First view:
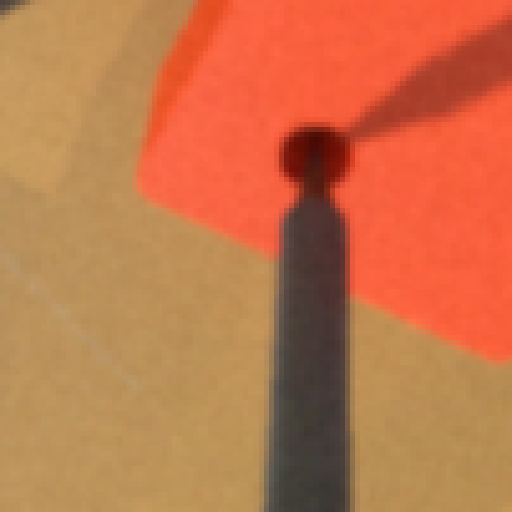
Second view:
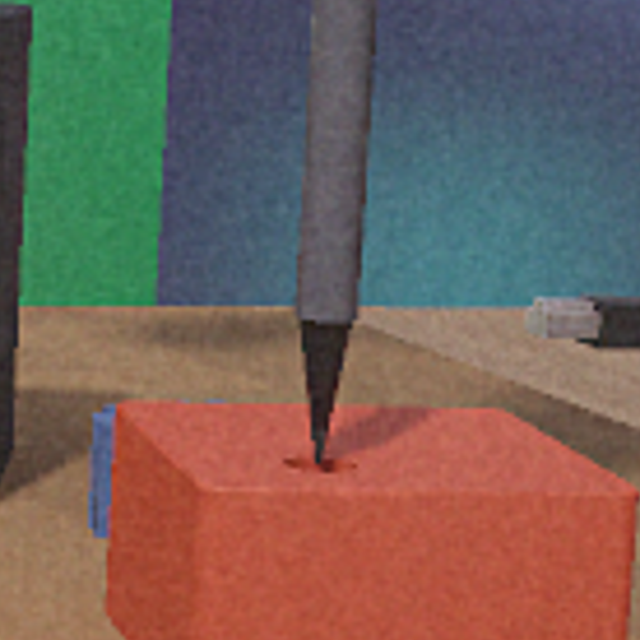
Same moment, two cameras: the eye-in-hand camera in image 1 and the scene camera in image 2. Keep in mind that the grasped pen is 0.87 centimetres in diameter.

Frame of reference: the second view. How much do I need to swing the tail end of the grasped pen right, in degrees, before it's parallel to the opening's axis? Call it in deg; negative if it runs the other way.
0
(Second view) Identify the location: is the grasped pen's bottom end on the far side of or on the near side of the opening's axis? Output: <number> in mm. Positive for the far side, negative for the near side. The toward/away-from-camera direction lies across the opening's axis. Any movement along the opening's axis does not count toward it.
0.3
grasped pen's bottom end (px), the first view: (315, 155)
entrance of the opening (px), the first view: (316, 157)
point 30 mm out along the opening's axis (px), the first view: (314, 272)
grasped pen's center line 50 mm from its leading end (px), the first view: (310, 362)
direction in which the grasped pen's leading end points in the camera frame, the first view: [-0.03, -0.53, 0.85]
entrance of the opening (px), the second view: (320, 464)
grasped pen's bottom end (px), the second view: (317, 462)
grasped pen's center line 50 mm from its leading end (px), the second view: (339, 96)
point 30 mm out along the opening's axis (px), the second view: (333, 246)
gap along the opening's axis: 0.2 mm
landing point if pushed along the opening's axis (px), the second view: (317, 464)
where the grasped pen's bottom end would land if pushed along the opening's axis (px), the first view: (315, 154)
